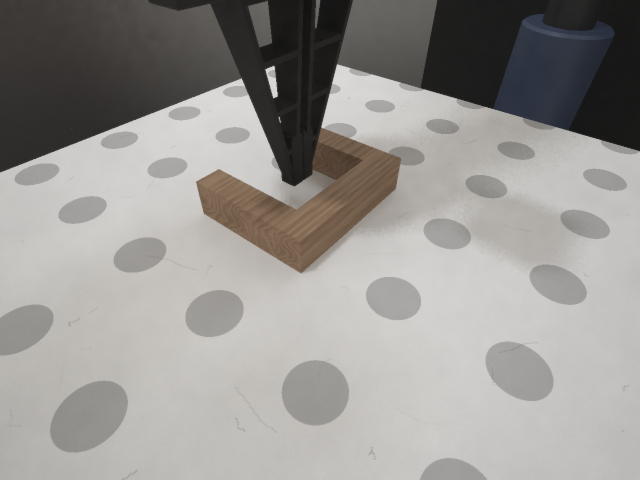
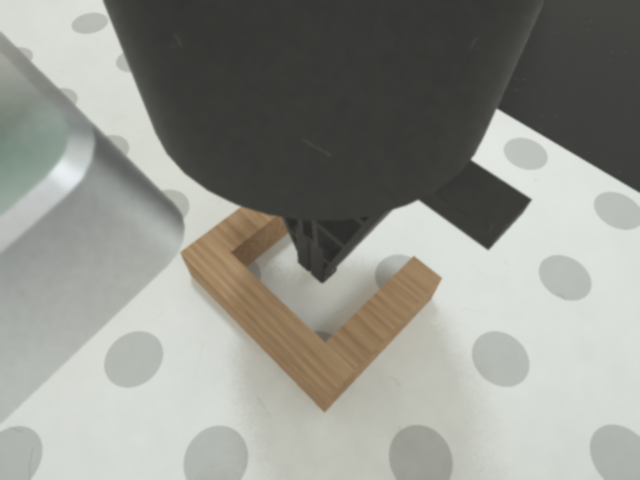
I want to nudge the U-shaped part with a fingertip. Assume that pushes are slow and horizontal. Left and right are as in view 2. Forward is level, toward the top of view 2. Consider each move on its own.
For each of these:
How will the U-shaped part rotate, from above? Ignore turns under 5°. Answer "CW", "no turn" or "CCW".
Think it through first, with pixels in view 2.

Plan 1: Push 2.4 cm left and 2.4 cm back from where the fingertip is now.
Center of mass: (296, 287)
Path: (317, 266) to (255, 320)
The line of the push goes through the center of mass.
That leaves almost no lever to turn it.
Answer: no turn

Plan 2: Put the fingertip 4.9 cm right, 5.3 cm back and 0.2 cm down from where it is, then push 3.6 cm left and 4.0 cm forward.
Center of mass: (296, 287)
Path: (449, 396) to (348, 295)
Looking along the push, its line passes 1.4 cm right of the center of mass.
Pushing on the right turns it counterclockwise.
Answer: CCW

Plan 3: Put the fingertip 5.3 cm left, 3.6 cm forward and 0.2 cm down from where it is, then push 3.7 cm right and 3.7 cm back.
Center of mass: (296, 287)
Path: (203, 200) to (280, 270)
Looking along the push, its line passes 0.1 cm left of the center of mass.
That leaves almost no lever to turn it.
Answer: no turn
